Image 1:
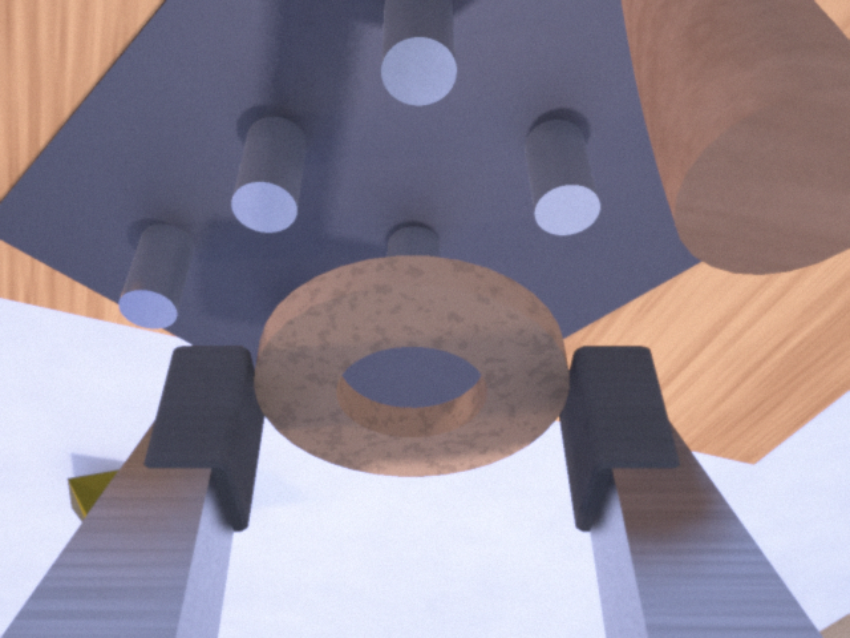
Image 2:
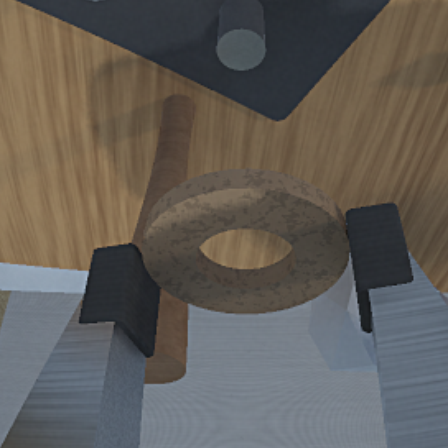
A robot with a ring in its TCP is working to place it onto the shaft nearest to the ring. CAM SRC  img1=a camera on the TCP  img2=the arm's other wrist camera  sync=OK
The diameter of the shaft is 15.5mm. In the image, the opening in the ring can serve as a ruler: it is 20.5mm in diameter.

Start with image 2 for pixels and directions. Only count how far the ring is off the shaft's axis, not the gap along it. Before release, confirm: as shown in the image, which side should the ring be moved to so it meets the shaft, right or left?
Left

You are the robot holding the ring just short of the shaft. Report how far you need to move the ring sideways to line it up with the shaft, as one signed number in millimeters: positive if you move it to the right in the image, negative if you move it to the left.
-1 mm

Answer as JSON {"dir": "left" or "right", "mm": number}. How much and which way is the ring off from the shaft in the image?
{"dir": "right", "mm": 1}
